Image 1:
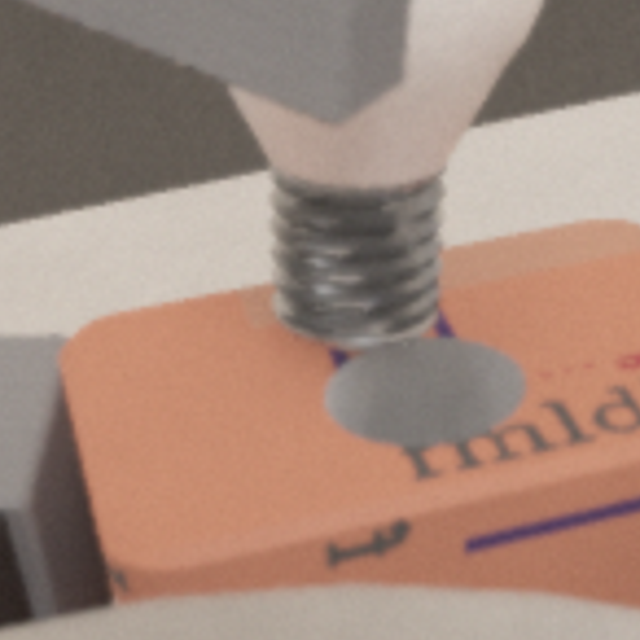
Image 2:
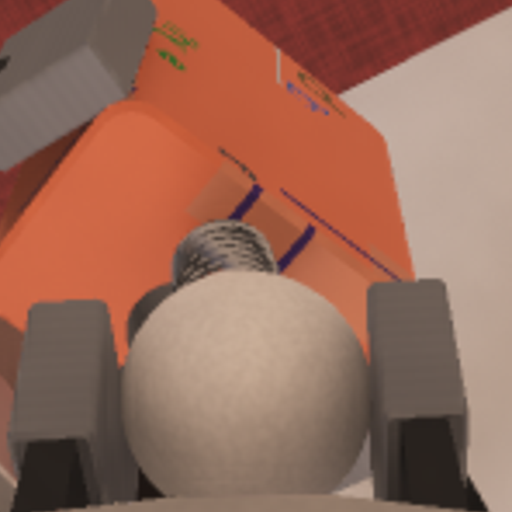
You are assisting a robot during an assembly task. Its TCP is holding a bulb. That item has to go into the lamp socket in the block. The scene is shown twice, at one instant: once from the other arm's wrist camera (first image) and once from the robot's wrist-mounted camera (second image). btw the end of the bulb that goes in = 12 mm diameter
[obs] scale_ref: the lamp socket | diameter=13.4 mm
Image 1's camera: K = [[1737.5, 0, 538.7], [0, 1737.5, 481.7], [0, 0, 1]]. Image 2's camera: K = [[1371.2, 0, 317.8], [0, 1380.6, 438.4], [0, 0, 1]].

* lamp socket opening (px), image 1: (425, 389)
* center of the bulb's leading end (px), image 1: (356, 314)
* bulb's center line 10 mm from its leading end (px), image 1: (357, 180)
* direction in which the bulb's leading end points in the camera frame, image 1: [-0.06, 0.84, 0.53]
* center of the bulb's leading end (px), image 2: (223, 264)
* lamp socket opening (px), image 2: (183, 334)
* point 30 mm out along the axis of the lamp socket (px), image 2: (169, 482)
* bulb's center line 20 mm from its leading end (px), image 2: (240, 361)
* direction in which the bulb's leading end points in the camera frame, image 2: [-0.14, -0.58, 0.80]
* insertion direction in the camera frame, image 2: [-0.04, -0.54, 0.84]
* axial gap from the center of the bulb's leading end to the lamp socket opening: 1 mm
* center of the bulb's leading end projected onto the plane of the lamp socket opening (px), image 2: (223, 261)
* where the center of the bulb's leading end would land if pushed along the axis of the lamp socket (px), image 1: (357, 323)
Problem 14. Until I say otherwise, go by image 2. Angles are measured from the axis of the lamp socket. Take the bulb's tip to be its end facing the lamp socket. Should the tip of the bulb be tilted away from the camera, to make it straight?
Yes
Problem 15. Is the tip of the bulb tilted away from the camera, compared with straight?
No
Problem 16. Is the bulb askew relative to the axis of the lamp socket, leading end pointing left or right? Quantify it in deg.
6° left
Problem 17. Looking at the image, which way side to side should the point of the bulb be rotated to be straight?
Right
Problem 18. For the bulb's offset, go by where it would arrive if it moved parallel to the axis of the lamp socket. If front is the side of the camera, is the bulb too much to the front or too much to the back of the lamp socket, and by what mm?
Too much to the front, 10 mm.
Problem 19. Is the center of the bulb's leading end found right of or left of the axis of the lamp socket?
right
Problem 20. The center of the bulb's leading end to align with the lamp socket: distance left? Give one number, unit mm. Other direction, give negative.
4
